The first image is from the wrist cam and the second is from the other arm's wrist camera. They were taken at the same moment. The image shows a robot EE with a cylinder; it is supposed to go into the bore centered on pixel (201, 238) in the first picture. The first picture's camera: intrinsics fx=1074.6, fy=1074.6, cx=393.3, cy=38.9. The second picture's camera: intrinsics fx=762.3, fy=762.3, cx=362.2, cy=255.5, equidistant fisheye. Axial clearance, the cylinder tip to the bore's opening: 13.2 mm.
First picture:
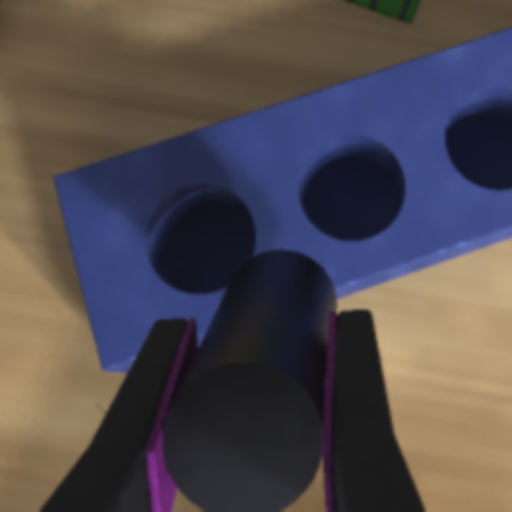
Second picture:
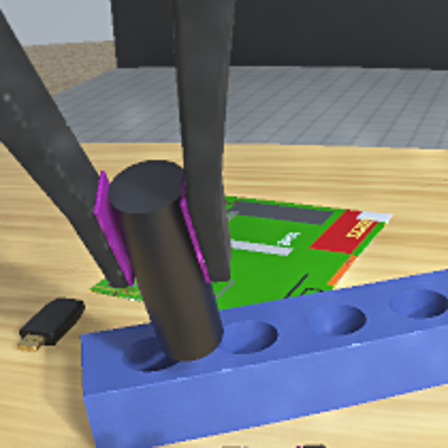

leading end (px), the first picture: (281, 305)
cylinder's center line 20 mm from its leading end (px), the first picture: (268, 349)
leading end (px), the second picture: (190, 334)
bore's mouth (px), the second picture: (153, 353)
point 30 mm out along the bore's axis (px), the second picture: (137, 254)
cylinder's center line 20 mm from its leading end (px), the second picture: (174, 280)
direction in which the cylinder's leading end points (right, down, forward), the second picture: [0.02, 0.69, 0.72]
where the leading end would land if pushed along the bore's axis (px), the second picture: (197, 377)
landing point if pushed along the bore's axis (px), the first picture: (286, 311)
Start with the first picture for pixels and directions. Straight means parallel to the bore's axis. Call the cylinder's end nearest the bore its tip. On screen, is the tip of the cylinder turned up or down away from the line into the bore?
up
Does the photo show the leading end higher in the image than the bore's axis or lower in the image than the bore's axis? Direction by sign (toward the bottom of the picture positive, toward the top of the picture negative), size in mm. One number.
11.6
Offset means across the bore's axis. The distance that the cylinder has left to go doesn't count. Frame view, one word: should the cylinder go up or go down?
up
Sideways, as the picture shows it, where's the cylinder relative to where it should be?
Too far right
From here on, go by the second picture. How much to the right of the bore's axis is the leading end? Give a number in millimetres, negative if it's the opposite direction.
10.4
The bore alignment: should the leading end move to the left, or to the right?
left
